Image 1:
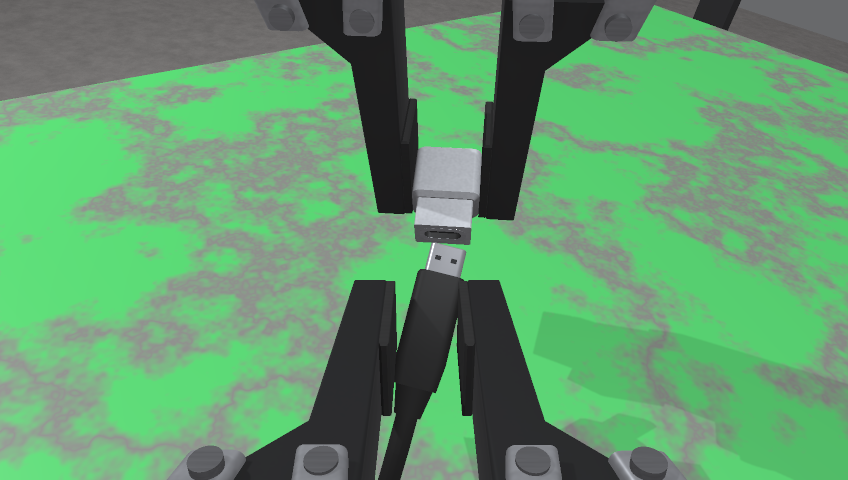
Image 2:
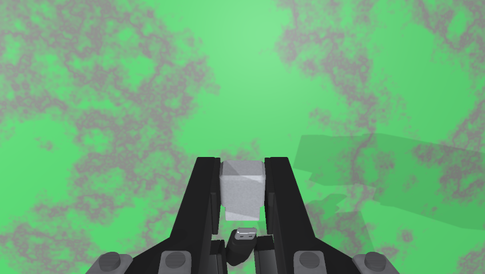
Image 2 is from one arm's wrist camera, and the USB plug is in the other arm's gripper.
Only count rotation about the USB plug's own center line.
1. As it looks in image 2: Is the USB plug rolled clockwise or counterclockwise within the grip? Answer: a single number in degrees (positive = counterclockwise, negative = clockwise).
1

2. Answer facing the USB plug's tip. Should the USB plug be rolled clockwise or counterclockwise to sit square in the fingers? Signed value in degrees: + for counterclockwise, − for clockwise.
-1
